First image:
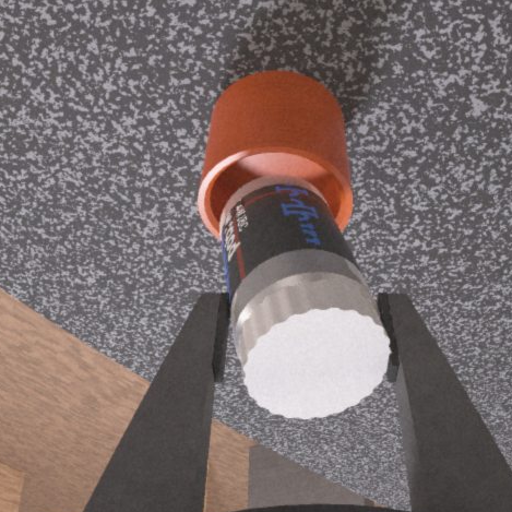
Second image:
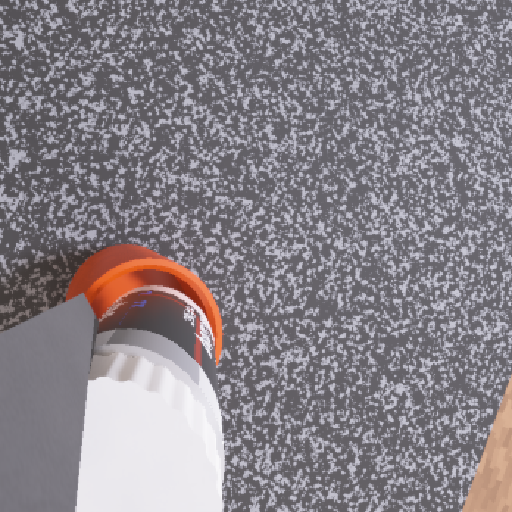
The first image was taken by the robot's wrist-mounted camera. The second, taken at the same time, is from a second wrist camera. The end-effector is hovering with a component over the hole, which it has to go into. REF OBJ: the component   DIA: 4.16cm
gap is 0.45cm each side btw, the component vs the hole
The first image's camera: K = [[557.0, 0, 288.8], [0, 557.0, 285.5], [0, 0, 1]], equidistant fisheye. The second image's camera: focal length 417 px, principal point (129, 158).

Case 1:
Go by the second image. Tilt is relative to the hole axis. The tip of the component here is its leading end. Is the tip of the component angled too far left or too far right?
Too far right
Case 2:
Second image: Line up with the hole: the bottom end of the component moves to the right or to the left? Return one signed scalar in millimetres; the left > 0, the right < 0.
1
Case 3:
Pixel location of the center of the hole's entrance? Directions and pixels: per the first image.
(275, 207)
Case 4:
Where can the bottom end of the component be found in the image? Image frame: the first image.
(274, 223)
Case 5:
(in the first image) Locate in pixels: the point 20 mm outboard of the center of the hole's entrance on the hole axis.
(274, 246)
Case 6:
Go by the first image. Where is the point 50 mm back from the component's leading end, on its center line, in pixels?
(298, 302)
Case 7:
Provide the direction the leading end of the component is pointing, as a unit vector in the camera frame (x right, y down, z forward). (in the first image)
[-0.17, -0.57, 0.81]
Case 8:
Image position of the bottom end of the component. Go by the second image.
(155, 343)
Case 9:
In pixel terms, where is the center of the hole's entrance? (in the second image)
(148, 338)
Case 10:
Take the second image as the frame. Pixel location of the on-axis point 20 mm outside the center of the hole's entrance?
(162, 358)
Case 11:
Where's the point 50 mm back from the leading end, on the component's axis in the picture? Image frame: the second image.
(133, 412)
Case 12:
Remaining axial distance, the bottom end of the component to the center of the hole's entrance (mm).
8 mm
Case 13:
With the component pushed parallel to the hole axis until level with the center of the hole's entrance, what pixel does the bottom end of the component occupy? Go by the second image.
(151, 336)
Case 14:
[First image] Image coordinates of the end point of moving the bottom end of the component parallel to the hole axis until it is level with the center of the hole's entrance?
(275, 209)
